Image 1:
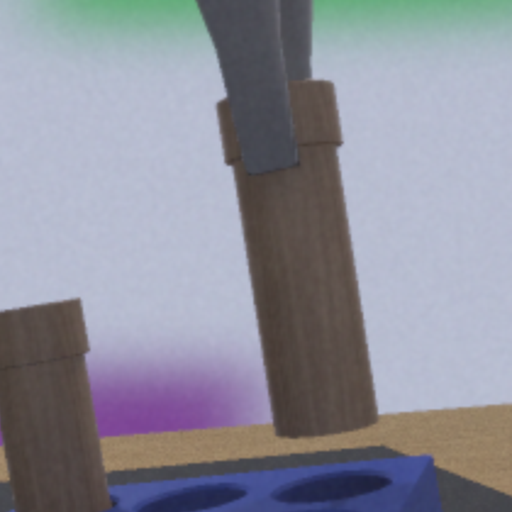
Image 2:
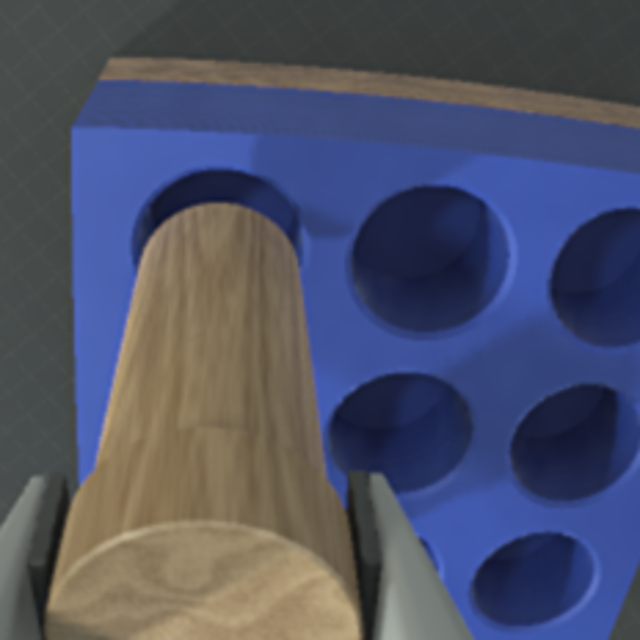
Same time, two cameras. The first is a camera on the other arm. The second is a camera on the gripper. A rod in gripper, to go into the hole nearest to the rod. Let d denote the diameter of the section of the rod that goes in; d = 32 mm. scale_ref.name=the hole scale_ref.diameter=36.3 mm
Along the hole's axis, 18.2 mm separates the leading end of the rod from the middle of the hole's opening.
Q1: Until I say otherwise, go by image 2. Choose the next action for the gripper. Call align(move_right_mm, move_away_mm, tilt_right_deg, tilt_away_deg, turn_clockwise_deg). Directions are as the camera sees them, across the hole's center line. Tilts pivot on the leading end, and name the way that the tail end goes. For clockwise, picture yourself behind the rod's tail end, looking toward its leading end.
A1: align(0.1, 1.3, 0, 1, 0)
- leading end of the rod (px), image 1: [326, 426]
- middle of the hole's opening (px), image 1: [332, 485]
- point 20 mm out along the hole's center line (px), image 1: [321, 421]
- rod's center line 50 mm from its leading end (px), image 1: [301, 264]
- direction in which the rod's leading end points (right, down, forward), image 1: [0.16, 0.99, 0.03]
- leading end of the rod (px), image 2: [219, 278]
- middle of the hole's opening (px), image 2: [220, 249]
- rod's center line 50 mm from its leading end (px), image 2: [213, 407]
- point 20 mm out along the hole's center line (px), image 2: [219, 287]
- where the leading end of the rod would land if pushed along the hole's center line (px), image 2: [220, 243]
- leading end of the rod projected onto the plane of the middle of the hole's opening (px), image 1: [336, 485]
